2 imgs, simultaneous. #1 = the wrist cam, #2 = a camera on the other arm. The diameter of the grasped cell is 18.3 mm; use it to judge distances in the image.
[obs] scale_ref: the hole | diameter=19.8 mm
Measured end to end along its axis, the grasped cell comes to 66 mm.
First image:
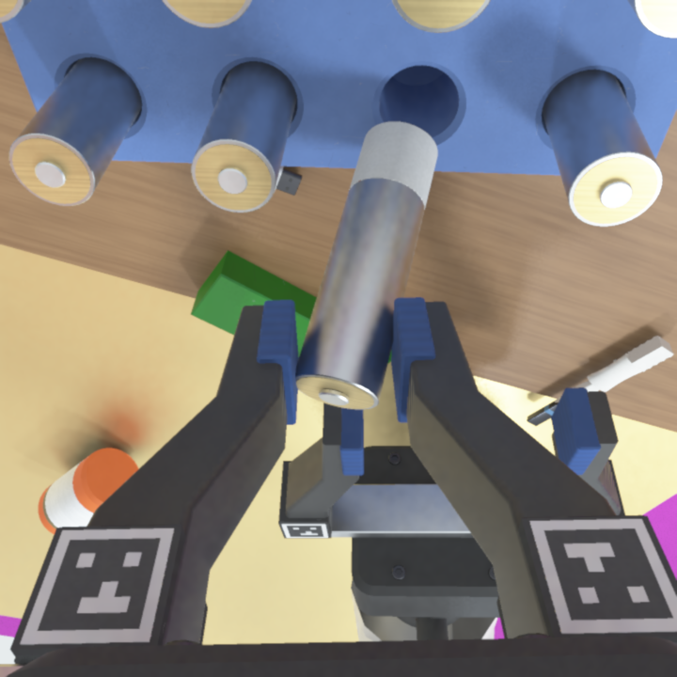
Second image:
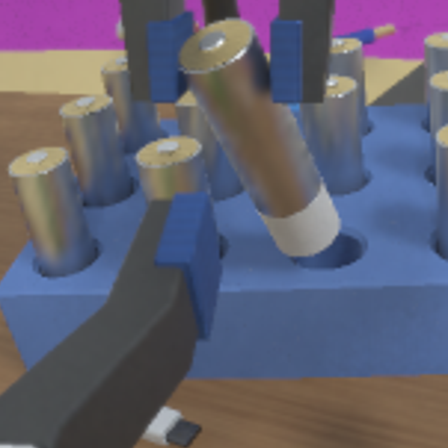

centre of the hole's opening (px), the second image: (327, 246)
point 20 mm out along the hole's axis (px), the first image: (420, 151)
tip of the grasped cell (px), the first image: (400, 148)
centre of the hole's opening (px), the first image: (418, 108)
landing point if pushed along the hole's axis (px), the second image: (311, 258)
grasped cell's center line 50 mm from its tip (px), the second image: (239, 94)
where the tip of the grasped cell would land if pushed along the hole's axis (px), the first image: (401, 128)

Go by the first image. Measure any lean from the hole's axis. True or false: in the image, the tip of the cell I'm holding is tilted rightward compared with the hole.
True

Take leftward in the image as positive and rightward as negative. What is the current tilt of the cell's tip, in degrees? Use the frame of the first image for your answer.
-12°
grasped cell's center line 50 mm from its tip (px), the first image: (352, 329)

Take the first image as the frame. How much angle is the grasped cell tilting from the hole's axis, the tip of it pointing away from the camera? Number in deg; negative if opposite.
-17

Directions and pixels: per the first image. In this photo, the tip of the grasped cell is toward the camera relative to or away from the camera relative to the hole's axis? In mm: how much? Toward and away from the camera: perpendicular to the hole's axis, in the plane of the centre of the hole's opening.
away, 5.3 mm

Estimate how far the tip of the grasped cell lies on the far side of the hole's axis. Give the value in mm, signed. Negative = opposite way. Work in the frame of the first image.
5.3

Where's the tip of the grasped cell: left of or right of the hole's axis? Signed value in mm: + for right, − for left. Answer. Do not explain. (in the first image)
-4.5

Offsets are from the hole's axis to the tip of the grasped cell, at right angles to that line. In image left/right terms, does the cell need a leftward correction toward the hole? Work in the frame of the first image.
No
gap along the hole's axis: 9.2 mm
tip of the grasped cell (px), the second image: (307, 230)
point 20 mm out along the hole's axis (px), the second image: (320, 185)

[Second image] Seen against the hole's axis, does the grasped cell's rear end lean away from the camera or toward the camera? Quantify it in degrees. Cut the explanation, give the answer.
toward, 17 degrees

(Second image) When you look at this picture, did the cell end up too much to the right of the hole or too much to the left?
left
